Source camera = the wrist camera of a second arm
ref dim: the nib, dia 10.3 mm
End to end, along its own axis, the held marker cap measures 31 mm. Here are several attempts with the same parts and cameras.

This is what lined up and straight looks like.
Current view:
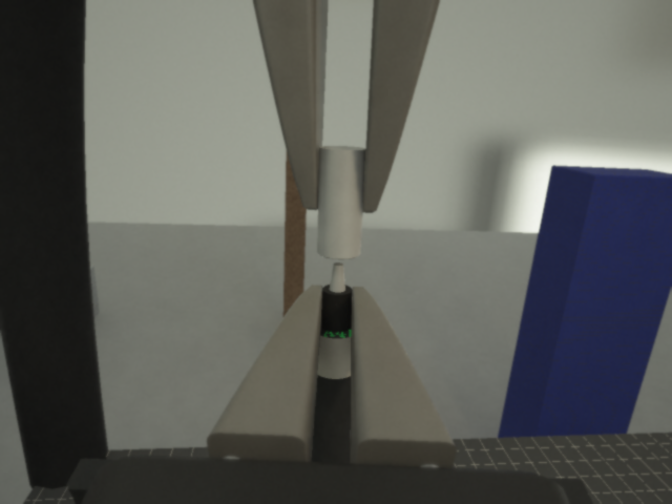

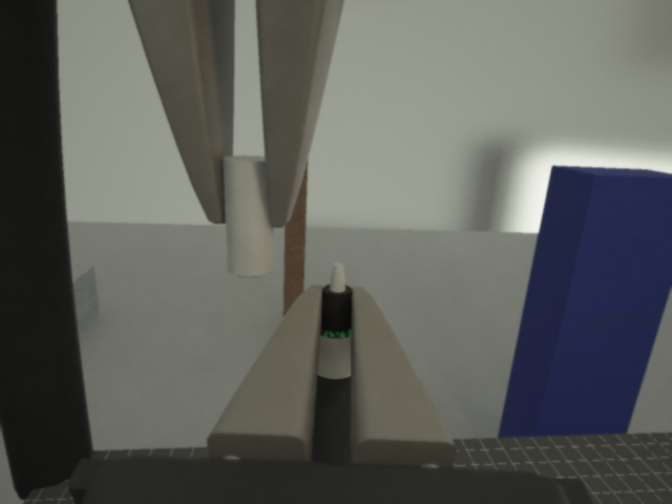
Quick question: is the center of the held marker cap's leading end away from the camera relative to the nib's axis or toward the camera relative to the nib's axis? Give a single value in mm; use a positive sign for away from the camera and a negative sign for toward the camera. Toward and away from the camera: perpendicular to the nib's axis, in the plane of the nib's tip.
-7

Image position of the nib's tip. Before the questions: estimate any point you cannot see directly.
(338, 264)

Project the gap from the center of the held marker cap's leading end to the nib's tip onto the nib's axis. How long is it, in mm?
1 mm

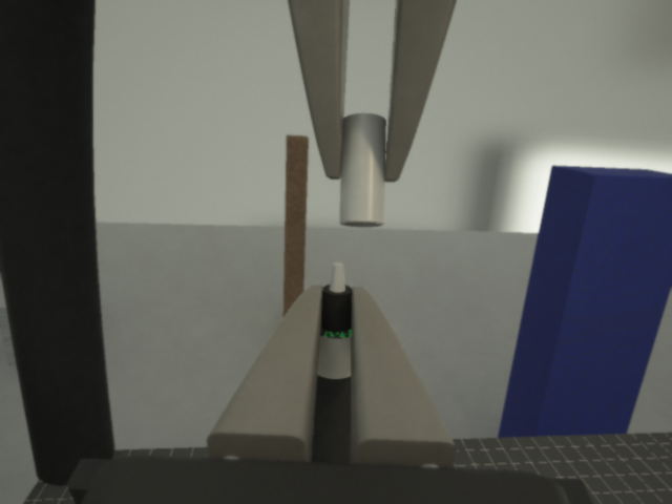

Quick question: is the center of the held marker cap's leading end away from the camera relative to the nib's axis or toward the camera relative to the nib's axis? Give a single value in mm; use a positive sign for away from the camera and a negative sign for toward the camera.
-1

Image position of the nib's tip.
(338, 264)

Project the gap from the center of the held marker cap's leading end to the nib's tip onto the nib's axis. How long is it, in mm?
13 mm

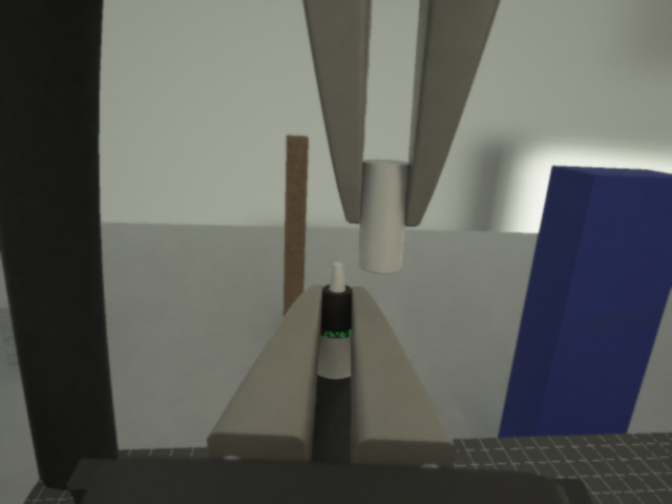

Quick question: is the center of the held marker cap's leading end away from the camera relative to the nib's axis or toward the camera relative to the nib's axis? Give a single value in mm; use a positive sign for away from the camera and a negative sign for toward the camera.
0

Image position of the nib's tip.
(338, 264)

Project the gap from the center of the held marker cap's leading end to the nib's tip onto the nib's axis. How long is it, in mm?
0 mm

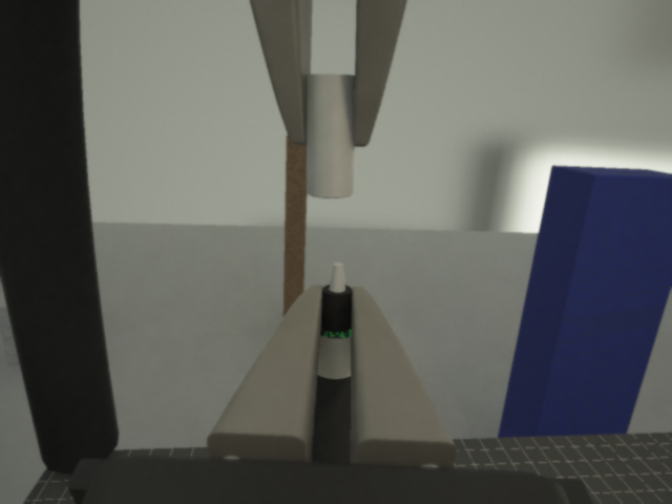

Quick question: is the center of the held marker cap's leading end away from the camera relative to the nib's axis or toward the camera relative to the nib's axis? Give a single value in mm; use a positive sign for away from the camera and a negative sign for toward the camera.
-4

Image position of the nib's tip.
(338, 264)

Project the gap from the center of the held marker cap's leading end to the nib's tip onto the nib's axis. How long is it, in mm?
23 mm
